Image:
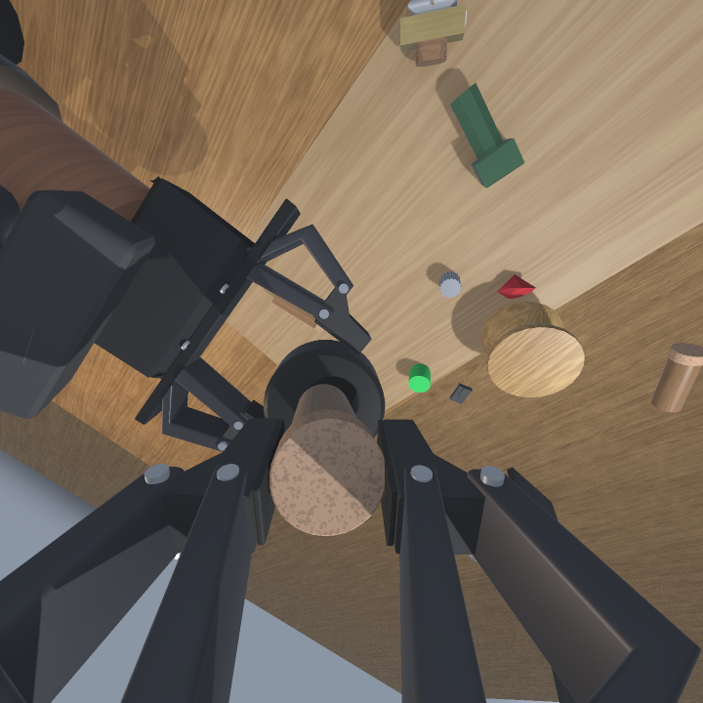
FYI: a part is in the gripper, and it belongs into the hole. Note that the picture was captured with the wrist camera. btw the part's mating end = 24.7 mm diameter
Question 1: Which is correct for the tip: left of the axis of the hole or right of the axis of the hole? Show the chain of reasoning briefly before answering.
Tip at (323, 409), hole at (332, 402)
Gap along the axis ≈ 3.0 mm
Pushed straight in, it lands at (323, 407)
Its miss has a component of 8.3 px left
Scale that way ≈ 2.07 px/mm
Offset = 8.3 / 2.07 = 4.0 mm
Answer: left

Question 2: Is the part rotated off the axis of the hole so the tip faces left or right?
left

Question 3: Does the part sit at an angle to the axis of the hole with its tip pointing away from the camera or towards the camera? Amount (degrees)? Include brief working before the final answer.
Tip at (323, 409)
50 mm back along its center line: (326, 444)
If it were straight, that would be at (316, 478)
The difference has a component of 31.7 px towards the camera
At about 2.82 px/mm, that's 31.7 / 2.82 = 11.2 mm
Its back end leans asin(11.2 / 50) = 13° that way, so its tip points away from the camera
Answer: away, 13°

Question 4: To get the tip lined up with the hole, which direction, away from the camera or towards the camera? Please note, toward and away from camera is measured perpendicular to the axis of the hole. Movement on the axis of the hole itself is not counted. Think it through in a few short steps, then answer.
Tip at (323, 409), hole at (332, 402)
Gap along the axis ≈ 3.0 mm
Pushed straight in, it lands at (323, 407)
Its miss has a component of 5.7 px away from the camera
Scale that way ≈ 1.93 px/mm
Offset = 5.7 / 1.93 = 3.0 mm
Answer: towards

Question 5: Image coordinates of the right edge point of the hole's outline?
(359, 403)

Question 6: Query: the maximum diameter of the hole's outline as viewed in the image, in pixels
54 px

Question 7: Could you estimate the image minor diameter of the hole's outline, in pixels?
50 px

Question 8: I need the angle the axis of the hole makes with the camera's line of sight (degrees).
24°

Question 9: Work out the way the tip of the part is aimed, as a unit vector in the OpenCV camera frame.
[-0.09, -0.01, 1.00]

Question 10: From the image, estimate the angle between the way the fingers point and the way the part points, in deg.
18°
